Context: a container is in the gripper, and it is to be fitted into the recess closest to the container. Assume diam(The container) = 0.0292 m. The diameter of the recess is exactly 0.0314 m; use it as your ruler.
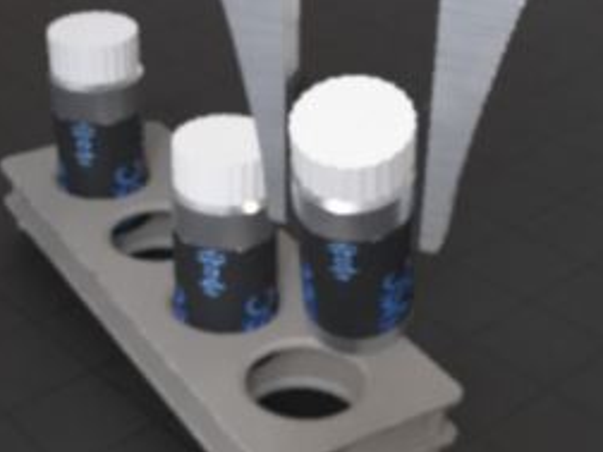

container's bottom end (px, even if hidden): (358, 314)
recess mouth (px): (304, 377)
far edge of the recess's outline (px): (307, 341)
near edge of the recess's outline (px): (301, 416)
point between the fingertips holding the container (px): (356, 228)
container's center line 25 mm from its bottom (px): (356, 258)
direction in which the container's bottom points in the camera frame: [0.12, 0.54, 0.83]
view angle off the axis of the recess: 51°
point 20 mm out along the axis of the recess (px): (307, 315)
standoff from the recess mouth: 4.5 mm
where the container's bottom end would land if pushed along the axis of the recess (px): (357, 327)
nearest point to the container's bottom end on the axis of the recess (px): (305, 363)
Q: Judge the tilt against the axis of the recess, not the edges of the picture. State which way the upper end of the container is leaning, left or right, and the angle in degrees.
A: Left, 4 degrees
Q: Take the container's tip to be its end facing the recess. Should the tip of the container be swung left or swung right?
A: It should be swung left.
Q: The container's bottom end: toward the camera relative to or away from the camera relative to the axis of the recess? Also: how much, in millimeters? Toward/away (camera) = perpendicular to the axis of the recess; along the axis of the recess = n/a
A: 23.5 mm away
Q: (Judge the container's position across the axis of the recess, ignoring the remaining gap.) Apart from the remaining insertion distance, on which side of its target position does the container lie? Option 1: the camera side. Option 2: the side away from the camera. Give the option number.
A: 2
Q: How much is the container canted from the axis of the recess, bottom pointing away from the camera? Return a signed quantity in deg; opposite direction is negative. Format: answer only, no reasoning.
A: +20
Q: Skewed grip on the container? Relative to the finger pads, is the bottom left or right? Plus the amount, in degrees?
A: 1° left
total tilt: 20°
